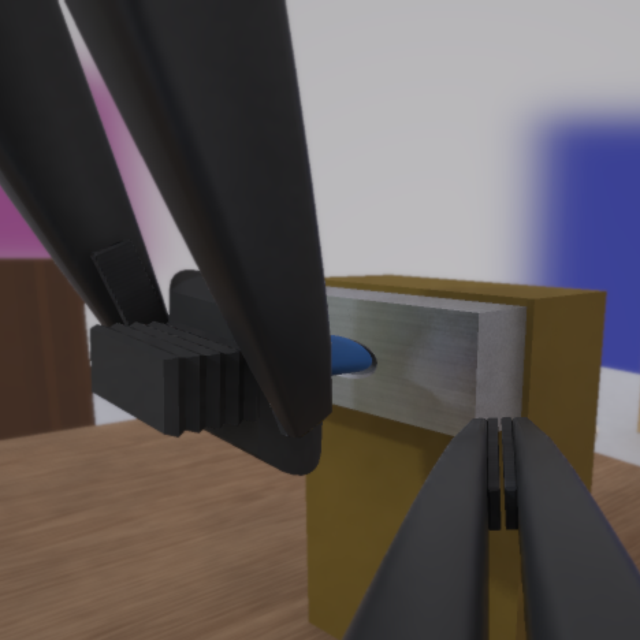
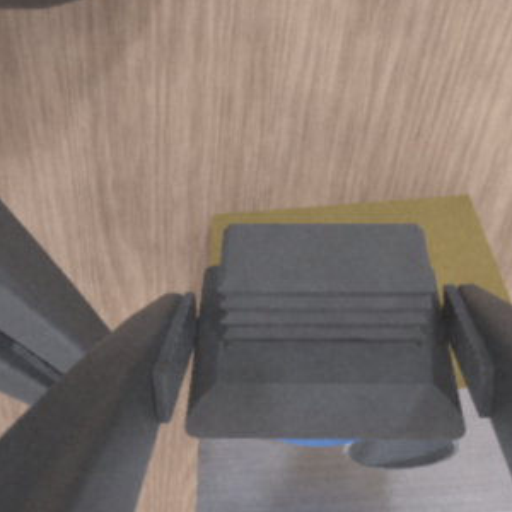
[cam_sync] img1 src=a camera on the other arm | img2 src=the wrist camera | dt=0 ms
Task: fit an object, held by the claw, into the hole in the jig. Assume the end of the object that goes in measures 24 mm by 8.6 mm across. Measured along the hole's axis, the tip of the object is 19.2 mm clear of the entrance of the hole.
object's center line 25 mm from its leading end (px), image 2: (320,357)
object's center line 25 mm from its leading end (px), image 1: (255,362)
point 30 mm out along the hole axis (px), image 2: (407,366)

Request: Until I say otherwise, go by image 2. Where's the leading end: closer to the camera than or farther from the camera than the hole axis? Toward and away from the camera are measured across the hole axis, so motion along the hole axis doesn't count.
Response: closer

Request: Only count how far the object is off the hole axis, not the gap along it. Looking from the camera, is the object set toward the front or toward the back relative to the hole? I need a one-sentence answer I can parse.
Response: It is set toward the front.

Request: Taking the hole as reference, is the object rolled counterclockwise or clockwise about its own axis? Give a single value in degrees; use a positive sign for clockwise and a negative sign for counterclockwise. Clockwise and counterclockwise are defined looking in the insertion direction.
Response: 3

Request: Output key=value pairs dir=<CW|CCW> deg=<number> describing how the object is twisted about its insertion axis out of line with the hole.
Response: dir=CW deg=3
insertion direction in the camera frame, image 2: [0.08, 0.76, 0.65]
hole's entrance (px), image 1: (344,357)

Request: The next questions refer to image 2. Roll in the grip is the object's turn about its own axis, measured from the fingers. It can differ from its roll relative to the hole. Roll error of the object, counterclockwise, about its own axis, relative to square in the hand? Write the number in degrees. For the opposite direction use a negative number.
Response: 0

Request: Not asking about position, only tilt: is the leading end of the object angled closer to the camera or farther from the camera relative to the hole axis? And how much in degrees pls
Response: 1° farther
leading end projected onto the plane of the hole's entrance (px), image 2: (320,477)
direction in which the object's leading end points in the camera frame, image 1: [0.64, -0.11, 0.76]
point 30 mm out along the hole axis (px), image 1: (259,372)
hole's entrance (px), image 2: (401,446)
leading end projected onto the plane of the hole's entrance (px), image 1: (393,344)
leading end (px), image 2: (317,429)

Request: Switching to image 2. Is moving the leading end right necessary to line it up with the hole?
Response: yes

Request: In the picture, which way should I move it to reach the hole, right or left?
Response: right

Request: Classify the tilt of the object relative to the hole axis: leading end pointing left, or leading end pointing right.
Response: left

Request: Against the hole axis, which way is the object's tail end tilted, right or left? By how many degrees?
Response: 3° right
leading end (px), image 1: (341,352)
